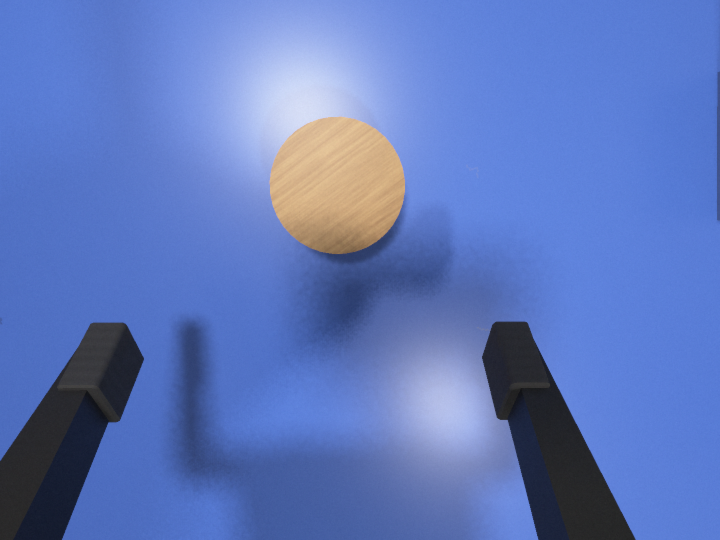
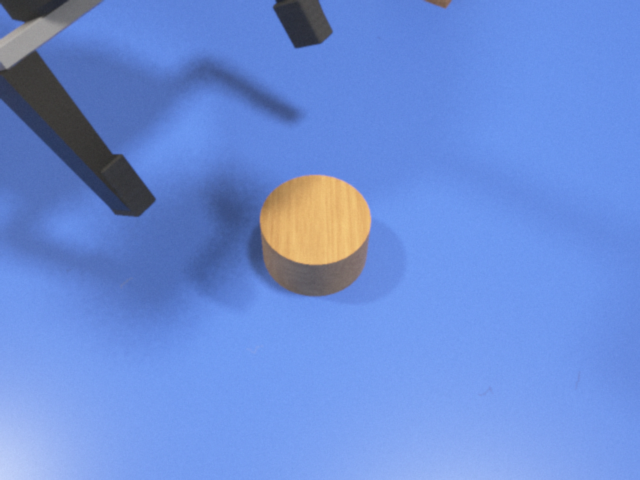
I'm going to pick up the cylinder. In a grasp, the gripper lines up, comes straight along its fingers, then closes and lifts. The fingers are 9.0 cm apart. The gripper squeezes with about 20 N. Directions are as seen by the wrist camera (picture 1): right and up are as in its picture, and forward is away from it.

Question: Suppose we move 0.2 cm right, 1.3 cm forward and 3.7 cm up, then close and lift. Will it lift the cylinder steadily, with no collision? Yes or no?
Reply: No

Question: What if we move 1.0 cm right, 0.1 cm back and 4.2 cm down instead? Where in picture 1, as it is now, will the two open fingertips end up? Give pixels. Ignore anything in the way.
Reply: [176, 505] and [527, 502]
